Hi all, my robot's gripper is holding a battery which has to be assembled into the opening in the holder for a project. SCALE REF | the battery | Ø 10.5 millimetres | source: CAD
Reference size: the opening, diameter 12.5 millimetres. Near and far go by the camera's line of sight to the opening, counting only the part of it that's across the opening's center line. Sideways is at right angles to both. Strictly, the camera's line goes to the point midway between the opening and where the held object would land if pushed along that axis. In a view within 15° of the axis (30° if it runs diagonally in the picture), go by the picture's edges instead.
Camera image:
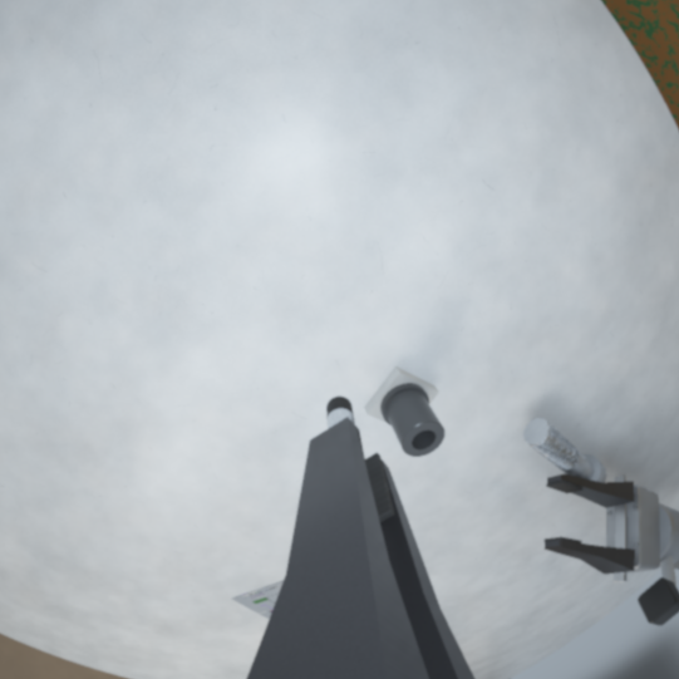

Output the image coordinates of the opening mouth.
[424, 440]

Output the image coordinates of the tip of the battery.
[339, 407]

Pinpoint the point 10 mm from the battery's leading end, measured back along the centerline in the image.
[340, 418]

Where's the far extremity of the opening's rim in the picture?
[427, 448]

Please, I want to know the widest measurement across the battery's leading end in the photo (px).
25 px

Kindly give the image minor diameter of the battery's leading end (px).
22 px

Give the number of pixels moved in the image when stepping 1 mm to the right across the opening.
2.1

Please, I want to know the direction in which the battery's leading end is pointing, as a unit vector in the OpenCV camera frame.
[-0.02, -0.24, 0.97]

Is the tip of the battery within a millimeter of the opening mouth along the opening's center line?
No

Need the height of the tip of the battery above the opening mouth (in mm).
4.5 mm

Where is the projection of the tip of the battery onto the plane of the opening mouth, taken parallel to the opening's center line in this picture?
[337, 400]

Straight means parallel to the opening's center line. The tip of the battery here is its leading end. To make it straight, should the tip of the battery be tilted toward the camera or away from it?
The tip should be tilted 13° toward the camera.

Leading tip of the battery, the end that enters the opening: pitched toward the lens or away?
Away

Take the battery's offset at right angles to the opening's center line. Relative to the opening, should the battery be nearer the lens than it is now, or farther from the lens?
Farther

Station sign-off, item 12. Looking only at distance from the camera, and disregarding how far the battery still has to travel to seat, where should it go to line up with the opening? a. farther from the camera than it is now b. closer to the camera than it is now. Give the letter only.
a
